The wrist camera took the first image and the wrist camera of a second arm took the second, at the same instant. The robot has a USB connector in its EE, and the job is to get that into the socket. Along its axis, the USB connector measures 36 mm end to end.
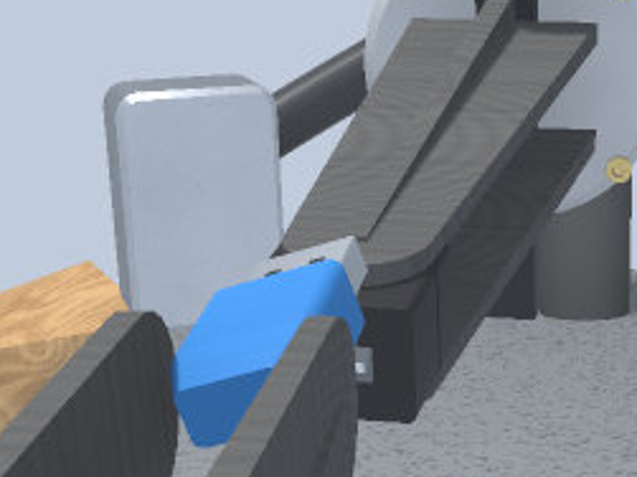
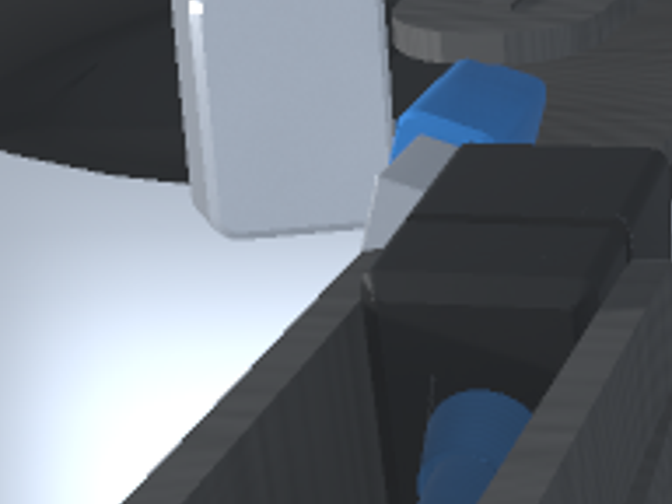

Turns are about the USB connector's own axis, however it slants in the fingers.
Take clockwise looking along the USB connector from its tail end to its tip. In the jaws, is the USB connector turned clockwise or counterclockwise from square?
counterclockwise

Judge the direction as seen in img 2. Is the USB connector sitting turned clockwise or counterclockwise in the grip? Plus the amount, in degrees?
17° clockwise
